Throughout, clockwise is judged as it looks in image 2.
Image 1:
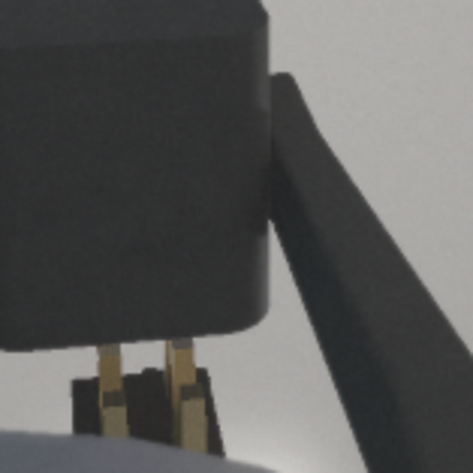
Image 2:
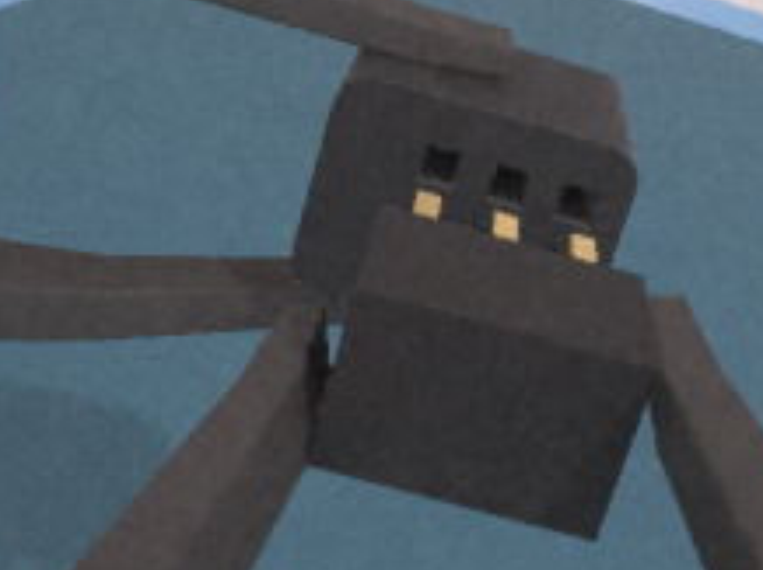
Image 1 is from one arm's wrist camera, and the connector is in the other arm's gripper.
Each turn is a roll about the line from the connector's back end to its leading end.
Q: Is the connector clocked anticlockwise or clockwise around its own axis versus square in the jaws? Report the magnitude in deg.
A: Clockwise, 18 degrees
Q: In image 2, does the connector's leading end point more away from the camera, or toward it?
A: Away
